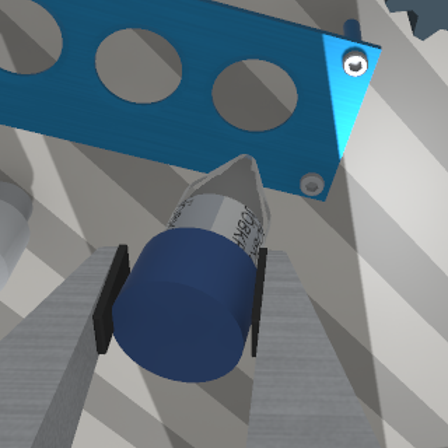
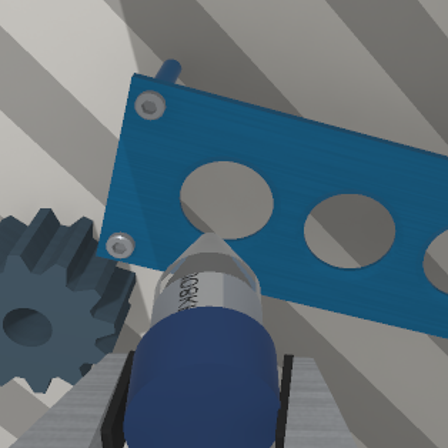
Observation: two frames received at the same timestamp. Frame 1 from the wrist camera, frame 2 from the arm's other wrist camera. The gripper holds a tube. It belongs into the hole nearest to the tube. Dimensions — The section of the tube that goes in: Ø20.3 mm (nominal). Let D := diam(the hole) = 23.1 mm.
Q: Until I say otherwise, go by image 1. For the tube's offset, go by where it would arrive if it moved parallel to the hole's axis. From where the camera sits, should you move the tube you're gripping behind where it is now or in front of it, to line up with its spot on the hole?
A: In front
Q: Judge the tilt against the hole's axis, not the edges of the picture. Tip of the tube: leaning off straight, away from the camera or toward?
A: Toward
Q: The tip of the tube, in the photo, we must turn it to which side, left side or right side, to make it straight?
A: left
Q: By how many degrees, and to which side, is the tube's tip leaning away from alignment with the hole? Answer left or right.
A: 8 degrees, right
